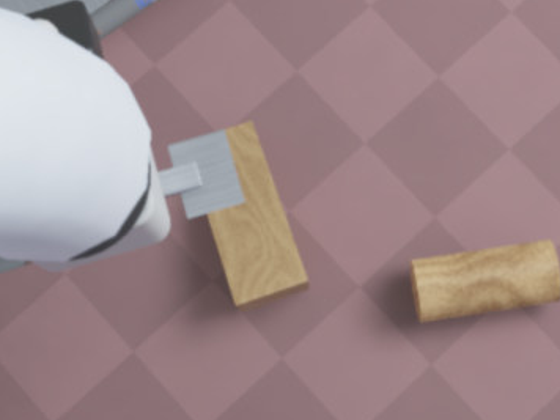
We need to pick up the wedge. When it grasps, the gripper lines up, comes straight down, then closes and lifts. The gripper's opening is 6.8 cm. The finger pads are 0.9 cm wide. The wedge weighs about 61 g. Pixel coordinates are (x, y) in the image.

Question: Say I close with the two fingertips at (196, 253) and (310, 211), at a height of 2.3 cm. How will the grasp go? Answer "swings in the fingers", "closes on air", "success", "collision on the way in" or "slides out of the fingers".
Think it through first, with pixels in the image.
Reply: Way in: clear.
The fingers overlap it by 0.8 cm from their tips.
Width at the pads: 4.0 cm
Once gripped, the pads press on it head-on.
Weight: about 61 g
Center of mass: (253, 236), 0.1 cm horizontally from the middle of where it's gripped
The pads can hold that.
Answer: success
